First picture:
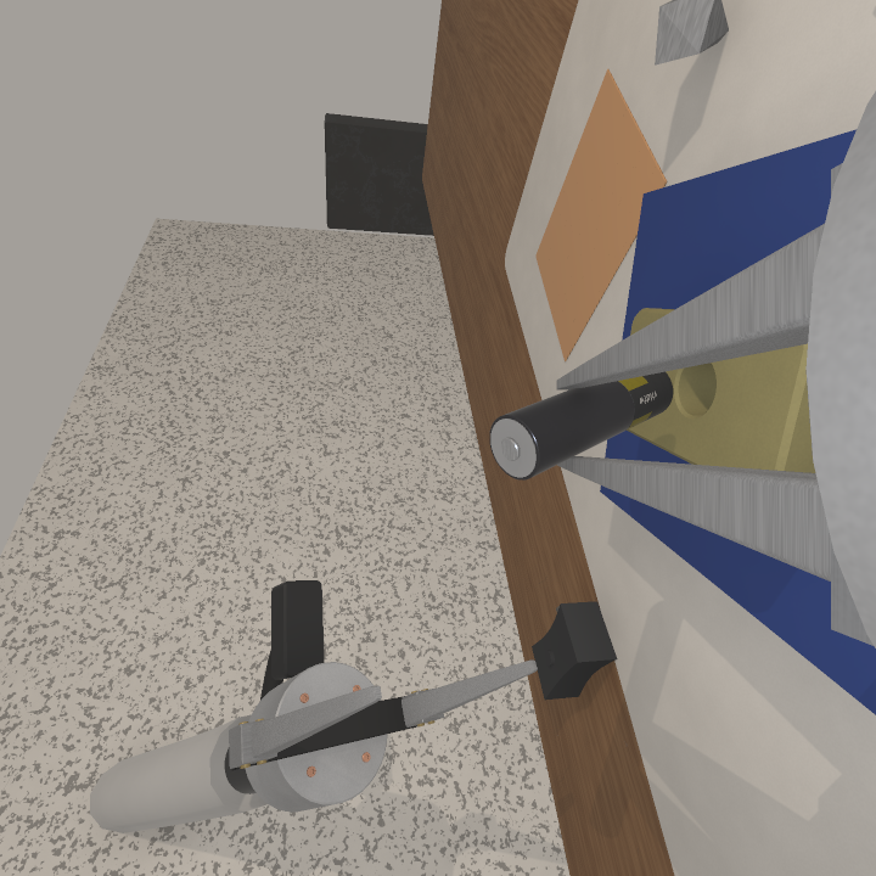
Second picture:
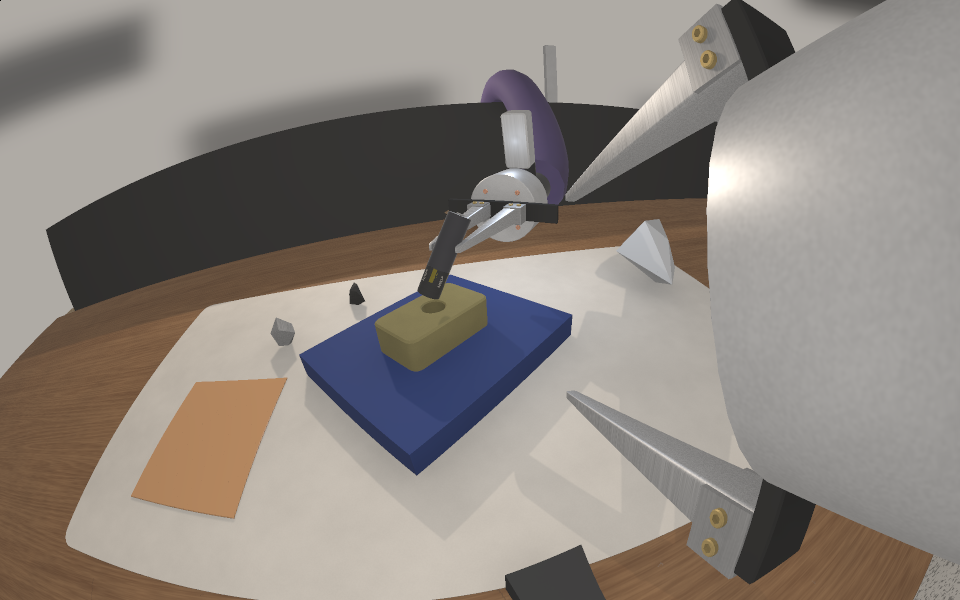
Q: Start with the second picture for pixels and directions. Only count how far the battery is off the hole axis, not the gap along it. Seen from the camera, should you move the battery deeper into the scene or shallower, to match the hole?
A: Deeper

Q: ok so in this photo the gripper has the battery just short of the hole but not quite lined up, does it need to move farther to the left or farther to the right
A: farther to the right

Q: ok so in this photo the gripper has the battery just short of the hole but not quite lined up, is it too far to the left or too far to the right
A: too far to the left

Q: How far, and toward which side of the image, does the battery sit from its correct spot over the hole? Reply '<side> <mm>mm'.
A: left 2.7mm

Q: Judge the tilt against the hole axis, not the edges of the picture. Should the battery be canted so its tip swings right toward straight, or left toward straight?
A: Right

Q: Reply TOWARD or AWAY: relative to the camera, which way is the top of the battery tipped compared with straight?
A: AWAY
